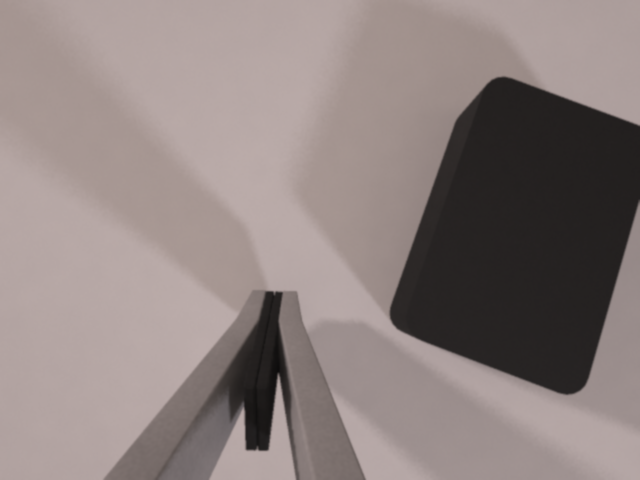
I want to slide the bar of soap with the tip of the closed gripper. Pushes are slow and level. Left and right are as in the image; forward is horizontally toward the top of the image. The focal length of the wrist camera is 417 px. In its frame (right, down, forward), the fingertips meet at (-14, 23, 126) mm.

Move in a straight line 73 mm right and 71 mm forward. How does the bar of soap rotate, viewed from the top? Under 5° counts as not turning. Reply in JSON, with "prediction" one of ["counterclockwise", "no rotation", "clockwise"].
{"prediction": "clockwise"}
